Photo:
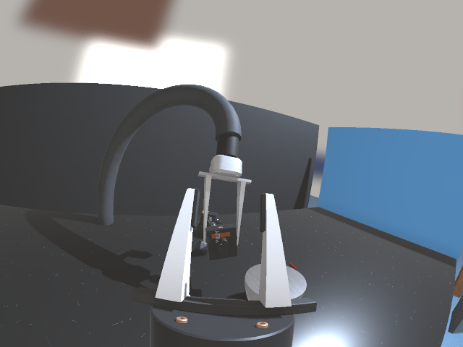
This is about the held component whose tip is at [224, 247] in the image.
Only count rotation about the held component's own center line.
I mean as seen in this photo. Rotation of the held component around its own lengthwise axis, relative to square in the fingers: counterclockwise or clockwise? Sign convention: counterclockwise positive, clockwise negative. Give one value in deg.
13.8
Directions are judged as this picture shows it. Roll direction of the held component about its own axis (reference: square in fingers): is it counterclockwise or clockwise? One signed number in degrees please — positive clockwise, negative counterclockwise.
-13.8
